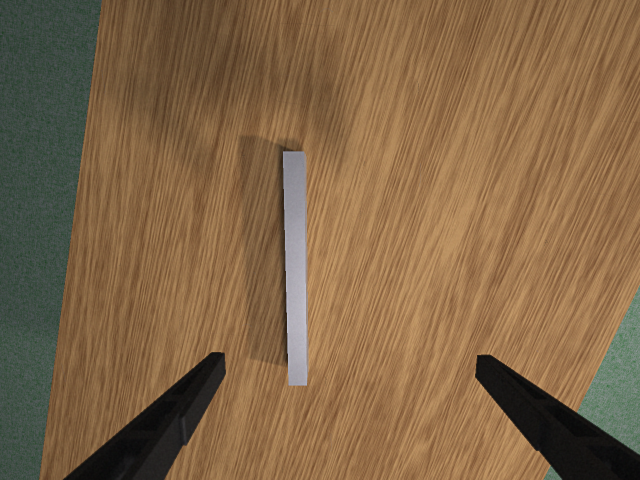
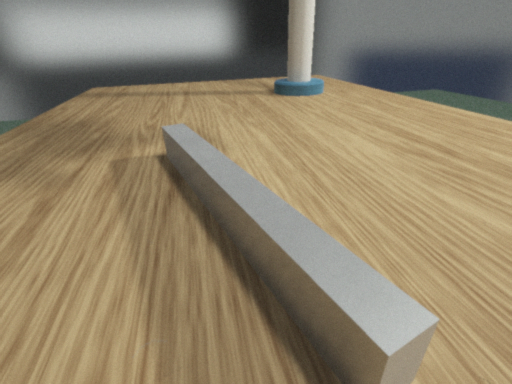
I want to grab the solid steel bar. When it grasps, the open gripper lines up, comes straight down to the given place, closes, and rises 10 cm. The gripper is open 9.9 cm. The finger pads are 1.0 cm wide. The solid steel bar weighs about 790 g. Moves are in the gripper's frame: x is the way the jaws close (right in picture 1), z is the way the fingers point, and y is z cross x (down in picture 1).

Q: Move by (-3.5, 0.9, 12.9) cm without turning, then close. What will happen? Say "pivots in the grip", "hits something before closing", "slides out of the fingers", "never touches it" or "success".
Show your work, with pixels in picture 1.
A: Open fingertips: (239, 282) and (352, 282)
Their height above the table: 3.5 cm
Way in: clear.
Between the pads: nothing. They close 0.8 cm short of it.
Answer: never touches it

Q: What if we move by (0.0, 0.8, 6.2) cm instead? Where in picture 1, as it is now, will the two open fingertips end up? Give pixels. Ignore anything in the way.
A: (260, 314) and (419, 316)

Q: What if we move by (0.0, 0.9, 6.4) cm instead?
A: (262, 314) and (418, 315)

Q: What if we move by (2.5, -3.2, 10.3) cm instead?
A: (304, 241) and (437, 241)

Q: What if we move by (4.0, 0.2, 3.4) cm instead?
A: (325, 328) and (518, 329)
